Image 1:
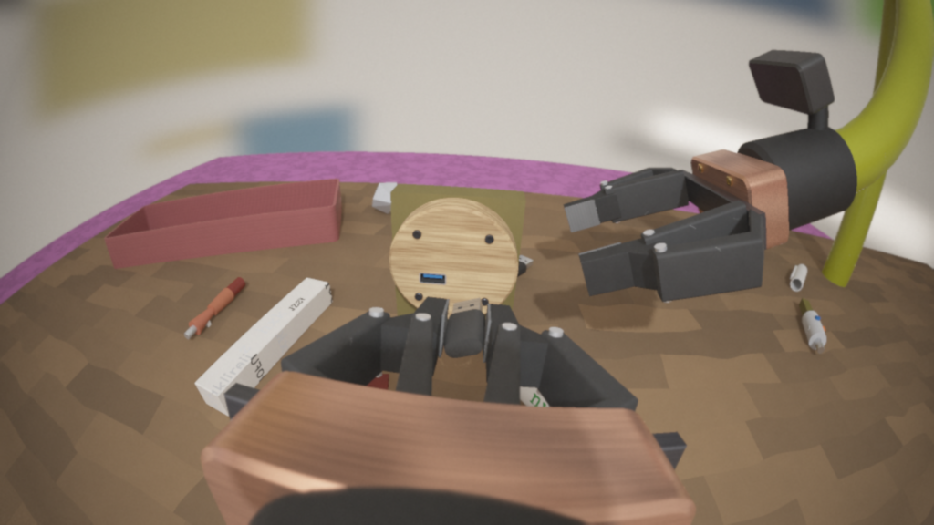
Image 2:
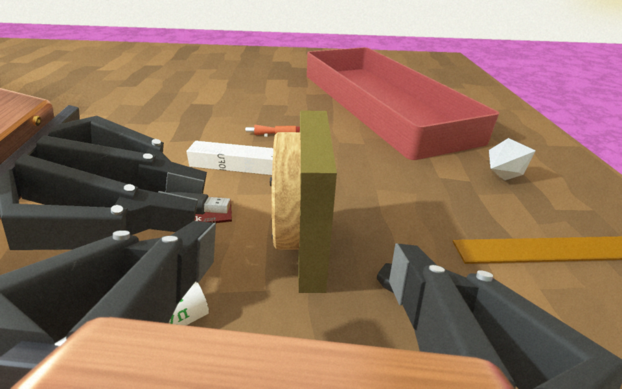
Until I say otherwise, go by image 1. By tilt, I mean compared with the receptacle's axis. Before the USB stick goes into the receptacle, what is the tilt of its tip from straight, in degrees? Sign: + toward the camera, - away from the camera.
-5°

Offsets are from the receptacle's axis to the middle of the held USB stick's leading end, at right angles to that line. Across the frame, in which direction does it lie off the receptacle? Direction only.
right

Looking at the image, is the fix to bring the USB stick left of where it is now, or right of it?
The fix is to bring it left.

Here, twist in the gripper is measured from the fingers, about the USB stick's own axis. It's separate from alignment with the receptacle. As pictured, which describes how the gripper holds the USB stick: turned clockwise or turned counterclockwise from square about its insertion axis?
It's held turned counterclockwise from square.

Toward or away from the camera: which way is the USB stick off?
Toward the camera

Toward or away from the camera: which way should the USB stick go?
Away from the camera

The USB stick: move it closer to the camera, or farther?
Farther

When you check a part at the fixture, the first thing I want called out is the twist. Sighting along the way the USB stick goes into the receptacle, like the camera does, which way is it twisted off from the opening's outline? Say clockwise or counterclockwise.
counterclockwise

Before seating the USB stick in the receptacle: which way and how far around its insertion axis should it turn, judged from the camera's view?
clockwise 18°
